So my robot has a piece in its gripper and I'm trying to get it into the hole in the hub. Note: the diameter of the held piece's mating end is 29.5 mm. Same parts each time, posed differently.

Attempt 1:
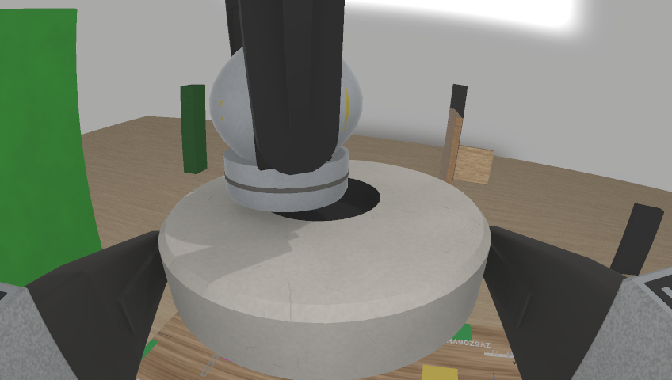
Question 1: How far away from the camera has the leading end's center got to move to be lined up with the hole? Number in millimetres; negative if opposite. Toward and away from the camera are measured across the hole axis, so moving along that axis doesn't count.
2
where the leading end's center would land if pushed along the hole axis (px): [287, 199]

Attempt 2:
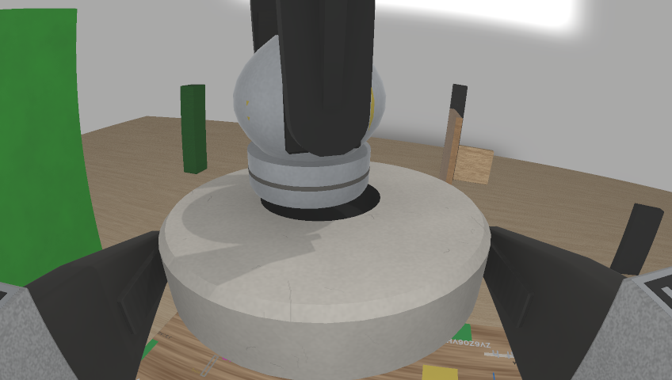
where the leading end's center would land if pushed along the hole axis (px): [309, 194]

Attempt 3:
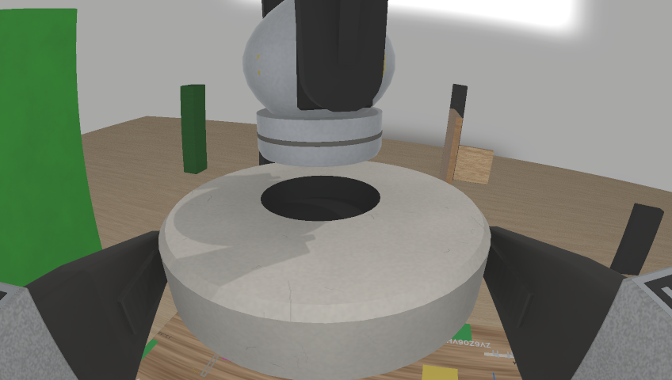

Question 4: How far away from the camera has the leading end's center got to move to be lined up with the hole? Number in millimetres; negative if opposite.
0
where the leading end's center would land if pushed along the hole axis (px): [320, 194]

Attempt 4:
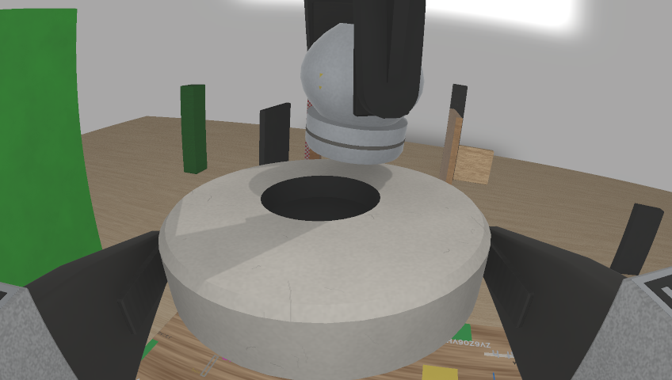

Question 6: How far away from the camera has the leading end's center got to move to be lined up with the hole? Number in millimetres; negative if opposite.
-20
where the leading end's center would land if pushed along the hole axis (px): [353, 170]

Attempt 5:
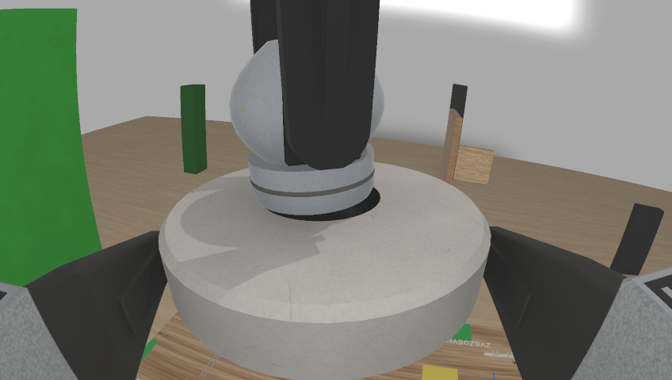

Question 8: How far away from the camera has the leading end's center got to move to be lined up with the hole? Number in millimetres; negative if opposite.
2
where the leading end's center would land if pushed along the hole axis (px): [313, 198]

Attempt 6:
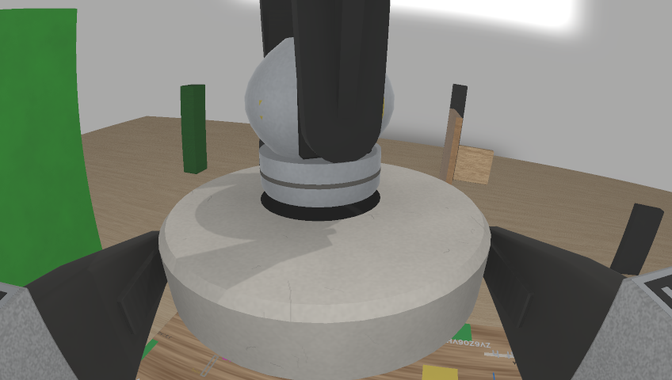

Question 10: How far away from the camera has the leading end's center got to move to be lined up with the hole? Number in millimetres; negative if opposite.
0
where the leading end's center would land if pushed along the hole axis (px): [320, 194]

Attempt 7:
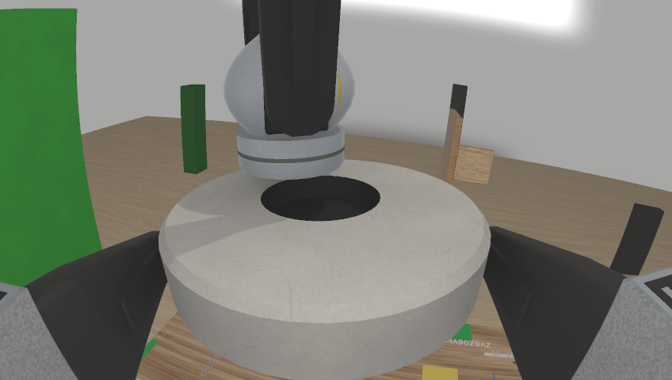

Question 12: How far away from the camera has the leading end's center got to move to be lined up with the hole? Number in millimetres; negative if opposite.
-12
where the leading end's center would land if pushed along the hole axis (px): [292, 179]
